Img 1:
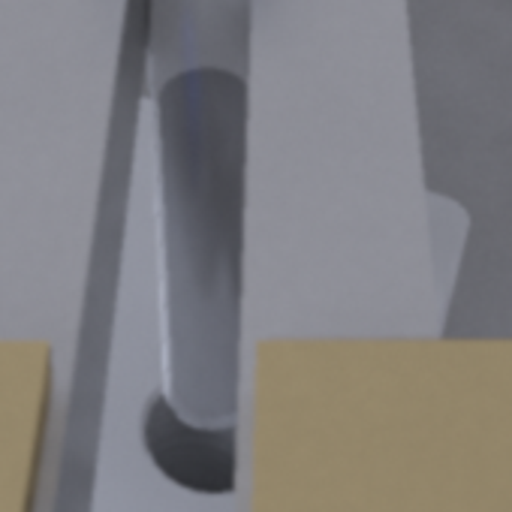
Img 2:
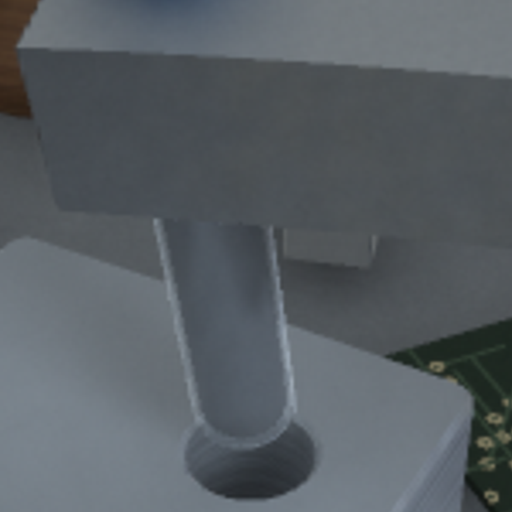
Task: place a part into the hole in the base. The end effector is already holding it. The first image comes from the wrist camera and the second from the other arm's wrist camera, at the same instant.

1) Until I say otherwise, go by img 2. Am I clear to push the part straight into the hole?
No. Swing the part's tail end 6° to the right and 8° away from the viewer, pivoting on its lower end. Then guide it straight in.
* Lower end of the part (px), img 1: [214, 393]
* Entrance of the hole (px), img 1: [210, 430]
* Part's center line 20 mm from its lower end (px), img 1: [209, 226]
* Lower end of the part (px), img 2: [245, 413]
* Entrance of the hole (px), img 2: [250, 449]
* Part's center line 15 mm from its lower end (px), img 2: [226, 300]
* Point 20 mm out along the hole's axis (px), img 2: [251, 278]
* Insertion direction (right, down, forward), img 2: [-0.04, 0.70, 0.71]
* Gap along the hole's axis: 4.7 mm
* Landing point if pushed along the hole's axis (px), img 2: [245, 450]
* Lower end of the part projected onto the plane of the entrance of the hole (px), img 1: [207, 426]
